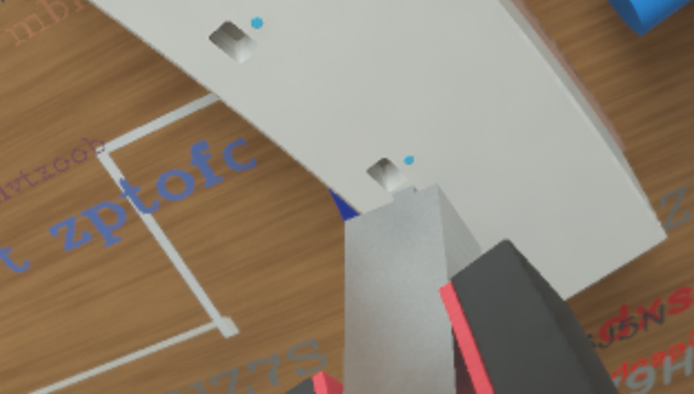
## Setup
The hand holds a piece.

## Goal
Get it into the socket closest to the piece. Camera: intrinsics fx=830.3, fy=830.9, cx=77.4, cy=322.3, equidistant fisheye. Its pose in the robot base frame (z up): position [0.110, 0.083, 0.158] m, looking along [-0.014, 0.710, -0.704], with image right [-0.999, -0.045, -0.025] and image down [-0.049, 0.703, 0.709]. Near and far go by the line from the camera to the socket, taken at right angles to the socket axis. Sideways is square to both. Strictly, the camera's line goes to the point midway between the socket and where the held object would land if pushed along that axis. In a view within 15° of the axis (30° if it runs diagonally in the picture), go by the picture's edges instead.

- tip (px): (411, 200)
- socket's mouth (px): (386, 174)
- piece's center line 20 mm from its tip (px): (418, 295)
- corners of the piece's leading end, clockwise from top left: (391, 193), (413, 184), (431, 208), (410, 217)
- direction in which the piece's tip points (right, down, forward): [0.20, -0.81, 0.56]
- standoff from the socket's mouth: 17.4 mm
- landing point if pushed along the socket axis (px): (392, 137)
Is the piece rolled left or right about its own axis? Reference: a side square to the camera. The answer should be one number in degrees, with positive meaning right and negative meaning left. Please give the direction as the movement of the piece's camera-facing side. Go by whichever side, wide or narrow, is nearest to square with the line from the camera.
-24
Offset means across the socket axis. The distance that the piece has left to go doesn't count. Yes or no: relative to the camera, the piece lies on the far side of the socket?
No
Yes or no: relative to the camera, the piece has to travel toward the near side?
No
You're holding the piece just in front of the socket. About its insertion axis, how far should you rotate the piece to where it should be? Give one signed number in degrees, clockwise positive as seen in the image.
-8°
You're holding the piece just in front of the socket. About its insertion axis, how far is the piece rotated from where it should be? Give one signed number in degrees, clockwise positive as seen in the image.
+8°
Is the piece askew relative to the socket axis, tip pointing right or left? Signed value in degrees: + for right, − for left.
8
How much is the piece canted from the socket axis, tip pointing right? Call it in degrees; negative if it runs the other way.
8
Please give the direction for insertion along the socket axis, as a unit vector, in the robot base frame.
[-0.06, -0.09, -0.99]
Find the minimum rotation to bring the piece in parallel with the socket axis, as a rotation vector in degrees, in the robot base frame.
[6, -6, 0]
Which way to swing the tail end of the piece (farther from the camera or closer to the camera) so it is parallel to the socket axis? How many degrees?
2° closer
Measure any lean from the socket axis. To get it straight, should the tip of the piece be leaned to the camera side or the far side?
Lean it 2° to the far side.
